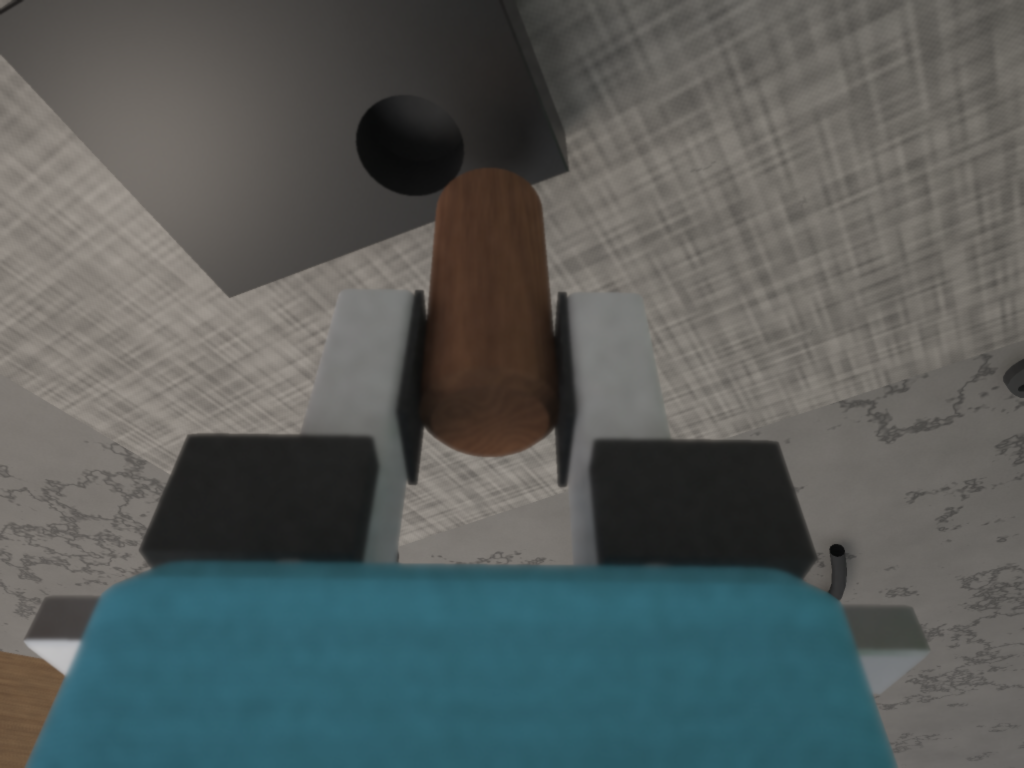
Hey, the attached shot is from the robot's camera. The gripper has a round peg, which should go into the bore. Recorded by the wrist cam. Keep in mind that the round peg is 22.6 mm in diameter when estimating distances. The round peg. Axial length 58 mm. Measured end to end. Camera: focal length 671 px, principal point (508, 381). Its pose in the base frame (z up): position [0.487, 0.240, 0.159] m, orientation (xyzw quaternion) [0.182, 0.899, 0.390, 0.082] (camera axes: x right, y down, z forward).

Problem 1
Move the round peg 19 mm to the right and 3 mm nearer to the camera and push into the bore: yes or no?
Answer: No. That move goes the wrong way. Move the round peg 19 mm to the left and 3 mm nearer to the camera. Then guide it straight in.
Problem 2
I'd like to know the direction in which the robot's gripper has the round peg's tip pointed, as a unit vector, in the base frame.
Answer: [0.01, -0.04, -1.00]
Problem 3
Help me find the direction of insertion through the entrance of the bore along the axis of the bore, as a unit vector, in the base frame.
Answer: [0.00, 0.00, -1.00]
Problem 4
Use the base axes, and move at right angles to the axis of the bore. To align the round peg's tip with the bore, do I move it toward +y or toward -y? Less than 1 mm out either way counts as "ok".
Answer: -y
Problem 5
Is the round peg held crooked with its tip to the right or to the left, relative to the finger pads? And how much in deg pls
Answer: 2° left
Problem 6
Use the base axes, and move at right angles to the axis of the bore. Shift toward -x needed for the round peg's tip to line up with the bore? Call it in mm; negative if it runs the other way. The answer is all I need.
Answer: -14
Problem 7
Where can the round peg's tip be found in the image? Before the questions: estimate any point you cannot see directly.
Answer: (489, 210)
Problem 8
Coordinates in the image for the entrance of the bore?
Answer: (410, 148)
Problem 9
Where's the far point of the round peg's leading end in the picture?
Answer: (483, 244)
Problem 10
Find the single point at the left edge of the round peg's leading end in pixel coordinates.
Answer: (446, 204)
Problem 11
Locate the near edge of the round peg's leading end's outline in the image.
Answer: (496, 171)
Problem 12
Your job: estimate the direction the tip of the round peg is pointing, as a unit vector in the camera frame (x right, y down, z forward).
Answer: [-0.02, -0.75, 0.66]
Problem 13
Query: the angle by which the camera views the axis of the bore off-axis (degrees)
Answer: 29
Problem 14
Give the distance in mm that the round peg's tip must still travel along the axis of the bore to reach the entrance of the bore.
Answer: 15 mm
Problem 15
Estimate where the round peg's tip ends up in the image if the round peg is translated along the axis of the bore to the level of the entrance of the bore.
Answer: (491, 172)
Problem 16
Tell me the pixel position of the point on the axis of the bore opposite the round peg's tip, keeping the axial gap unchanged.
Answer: (402, 185)
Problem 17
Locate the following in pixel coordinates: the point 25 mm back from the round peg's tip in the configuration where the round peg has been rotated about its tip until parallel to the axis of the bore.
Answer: (486, 283)
